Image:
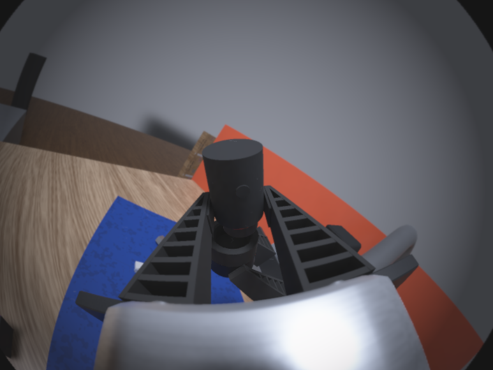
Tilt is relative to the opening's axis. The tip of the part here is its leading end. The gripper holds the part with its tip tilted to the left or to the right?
The tip is tilted to the right.
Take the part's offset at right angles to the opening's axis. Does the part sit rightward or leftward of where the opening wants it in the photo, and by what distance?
Rightward, 4.5 mm
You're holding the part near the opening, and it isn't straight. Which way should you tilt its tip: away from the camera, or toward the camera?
toward
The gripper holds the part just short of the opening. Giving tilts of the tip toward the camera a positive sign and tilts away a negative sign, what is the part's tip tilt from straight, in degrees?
-3°
